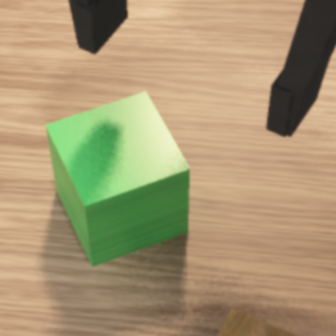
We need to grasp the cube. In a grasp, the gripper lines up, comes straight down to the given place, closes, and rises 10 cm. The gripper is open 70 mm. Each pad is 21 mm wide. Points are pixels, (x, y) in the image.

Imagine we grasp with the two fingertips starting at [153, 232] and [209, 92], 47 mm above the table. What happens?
The fingers miss it, and close on air.
